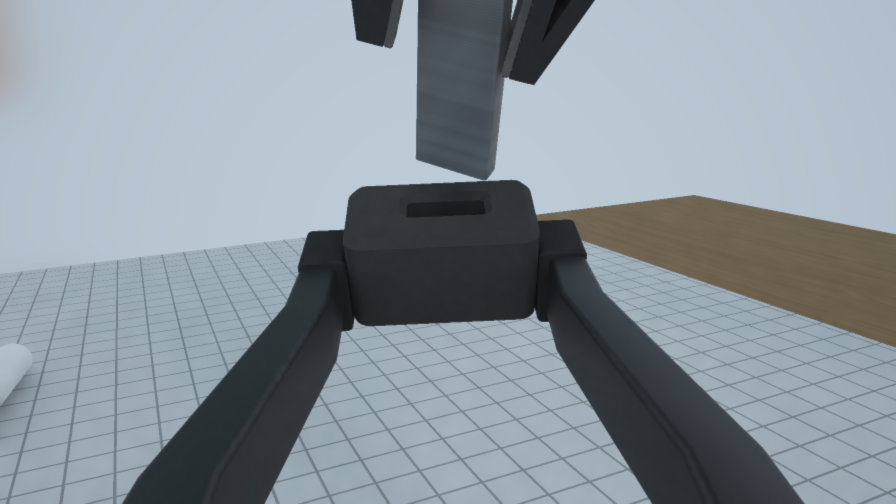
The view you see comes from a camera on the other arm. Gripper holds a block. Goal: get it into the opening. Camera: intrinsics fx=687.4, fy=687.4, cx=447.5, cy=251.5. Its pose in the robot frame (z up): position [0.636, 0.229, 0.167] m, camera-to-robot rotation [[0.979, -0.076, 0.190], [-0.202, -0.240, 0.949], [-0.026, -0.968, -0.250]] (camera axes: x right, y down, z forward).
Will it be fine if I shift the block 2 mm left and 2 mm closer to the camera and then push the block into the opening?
No. Swing the block's tail end 4° left and 4° farther from the camera, pivoting on its tip. Turn it 27° counterclockwise, as seen from its tail end. Then make that move, and push it straight in.
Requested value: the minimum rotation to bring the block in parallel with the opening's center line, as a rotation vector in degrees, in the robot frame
[-4, -3, -2]
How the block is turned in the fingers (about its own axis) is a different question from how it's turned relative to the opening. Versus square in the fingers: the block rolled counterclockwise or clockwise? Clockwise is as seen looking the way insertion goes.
Clockwise
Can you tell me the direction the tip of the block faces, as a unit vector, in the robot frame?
[0.03, 0.47, -0.88]
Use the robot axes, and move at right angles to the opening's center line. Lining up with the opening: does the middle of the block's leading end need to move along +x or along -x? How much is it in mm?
-x, 3 mm
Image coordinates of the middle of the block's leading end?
(455, 163)
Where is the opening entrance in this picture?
(445, 203)
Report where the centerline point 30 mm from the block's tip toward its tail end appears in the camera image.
(463, 23)
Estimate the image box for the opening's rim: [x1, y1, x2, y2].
[406, 194, 485, 213]
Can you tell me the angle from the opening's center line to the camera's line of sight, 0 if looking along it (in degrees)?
55°
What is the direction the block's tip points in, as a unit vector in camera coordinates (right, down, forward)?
[-0.04, 0.74, 0.67]
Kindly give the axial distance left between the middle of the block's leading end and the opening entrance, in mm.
9 mm
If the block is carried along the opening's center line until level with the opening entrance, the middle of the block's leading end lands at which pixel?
(456, 199)
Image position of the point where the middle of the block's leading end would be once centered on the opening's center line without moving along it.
(444, 168)
